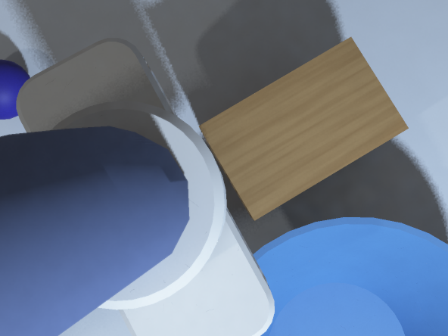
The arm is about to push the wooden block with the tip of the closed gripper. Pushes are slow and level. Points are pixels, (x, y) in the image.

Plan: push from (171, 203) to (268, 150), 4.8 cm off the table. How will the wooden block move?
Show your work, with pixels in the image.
In the image, it goes mostly right.
The center of mass is at (295, 136).
The push's line passes through the center of mass.
Pushing right, through the center of mass, slides it with almost no turn.
Answer: It slides along with almost no turn.
